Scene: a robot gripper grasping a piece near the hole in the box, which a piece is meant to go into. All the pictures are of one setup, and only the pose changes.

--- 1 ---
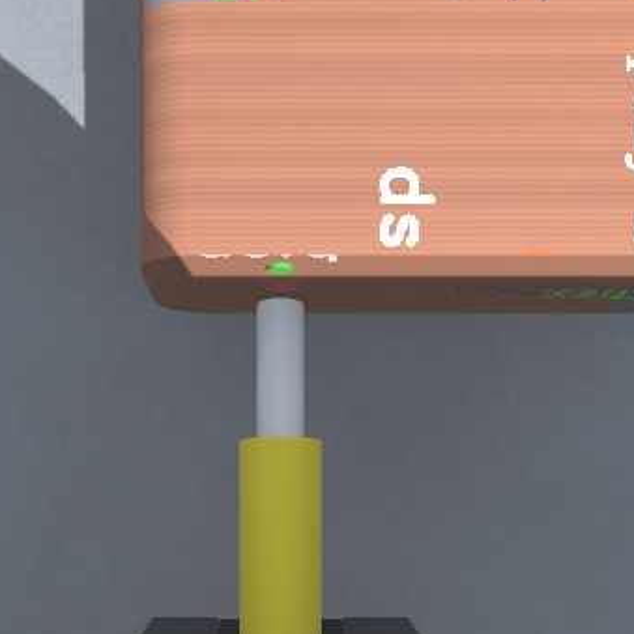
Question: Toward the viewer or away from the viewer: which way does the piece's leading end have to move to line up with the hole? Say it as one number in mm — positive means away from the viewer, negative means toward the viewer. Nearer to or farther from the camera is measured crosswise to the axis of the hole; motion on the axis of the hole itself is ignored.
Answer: 0.0

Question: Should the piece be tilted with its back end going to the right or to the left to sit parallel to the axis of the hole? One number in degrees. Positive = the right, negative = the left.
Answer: 0

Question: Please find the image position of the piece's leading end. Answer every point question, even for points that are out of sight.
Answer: (280, 303)

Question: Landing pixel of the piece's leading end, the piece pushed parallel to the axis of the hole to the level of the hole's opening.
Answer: (280, 283)

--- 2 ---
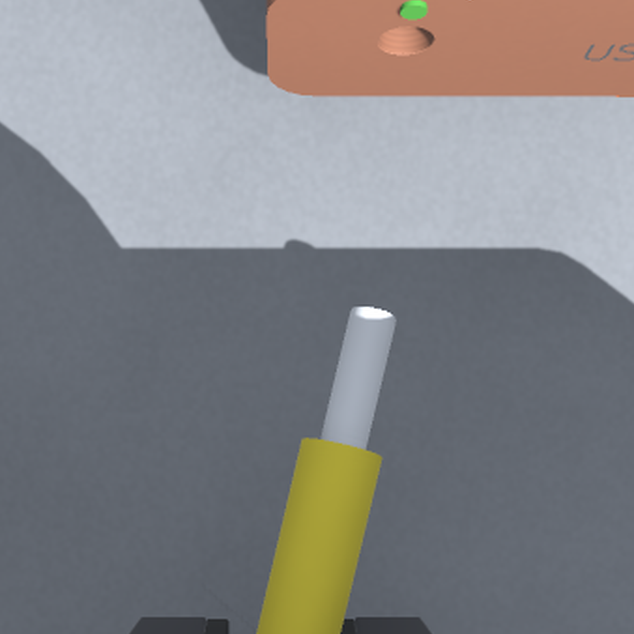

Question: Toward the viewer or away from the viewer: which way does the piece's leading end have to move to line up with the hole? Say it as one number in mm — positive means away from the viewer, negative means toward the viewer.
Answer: -1.8

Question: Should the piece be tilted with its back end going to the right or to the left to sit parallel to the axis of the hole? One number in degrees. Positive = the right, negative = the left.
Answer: 13

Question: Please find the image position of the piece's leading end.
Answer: (373, 313)

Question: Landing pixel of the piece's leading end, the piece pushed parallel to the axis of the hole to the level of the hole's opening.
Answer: (375, 53)

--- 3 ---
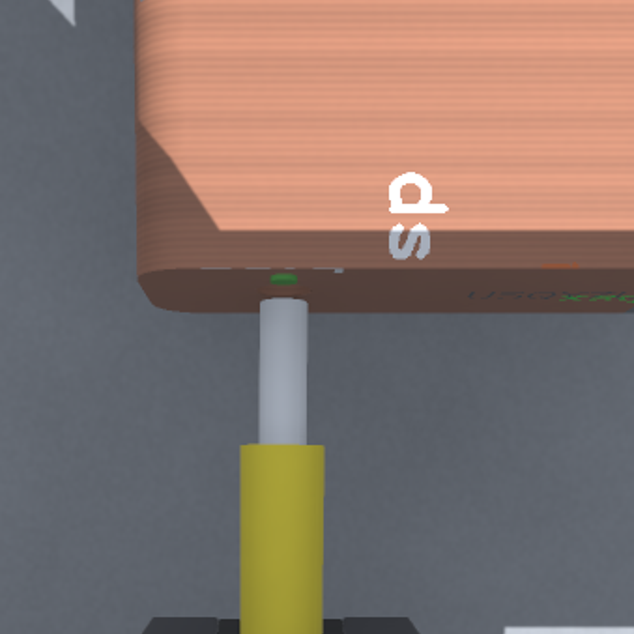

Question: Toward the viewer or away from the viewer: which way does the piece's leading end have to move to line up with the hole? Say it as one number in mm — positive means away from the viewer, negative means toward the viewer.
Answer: -1.2

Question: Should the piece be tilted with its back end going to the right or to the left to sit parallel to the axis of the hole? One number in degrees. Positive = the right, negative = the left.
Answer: 0

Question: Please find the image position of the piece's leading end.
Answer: (283, 302)

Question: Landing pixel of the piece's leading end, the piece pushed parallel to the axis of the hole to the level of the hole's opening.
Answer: (283, 293)

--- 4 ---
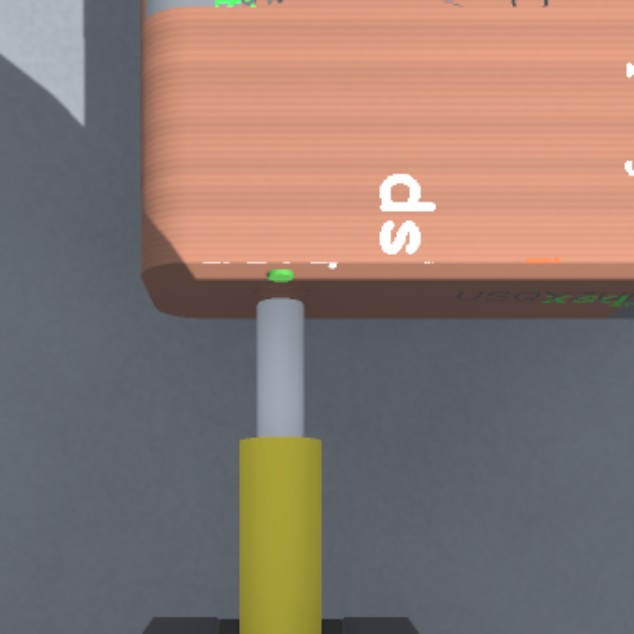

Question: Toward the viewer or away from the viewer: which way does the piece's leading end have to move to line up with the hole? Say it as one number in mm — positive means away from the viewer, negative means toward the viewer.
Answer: 0.0

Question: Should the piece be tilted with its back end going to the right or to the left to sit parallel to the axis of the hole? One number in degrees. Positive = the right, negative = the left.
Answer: 0

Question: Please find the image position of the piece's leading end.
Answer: (280, 303)

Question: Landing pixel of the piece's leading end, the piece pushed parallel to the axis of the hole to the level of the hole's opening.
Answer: (280, 290)
